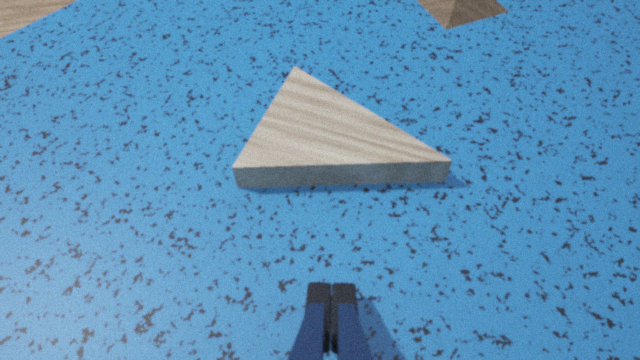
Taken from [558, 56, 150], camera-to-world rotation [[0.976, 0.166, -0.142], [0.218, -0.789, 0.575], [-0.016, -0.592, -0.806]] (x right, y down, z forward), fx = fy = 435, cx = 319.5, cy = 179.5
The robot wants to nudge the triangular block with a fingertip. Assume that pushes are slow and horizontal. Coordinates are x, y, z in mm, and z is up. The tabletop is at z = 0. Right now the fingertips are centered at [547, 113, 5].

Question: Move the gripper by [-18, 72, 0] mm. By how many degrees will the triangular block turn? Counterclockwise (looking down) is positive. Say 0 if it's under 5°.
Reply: 0

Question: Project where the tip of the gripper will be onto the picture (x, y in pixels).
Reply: [324, 132]

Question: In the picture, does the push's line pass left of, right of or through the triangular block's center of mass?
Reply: Through it
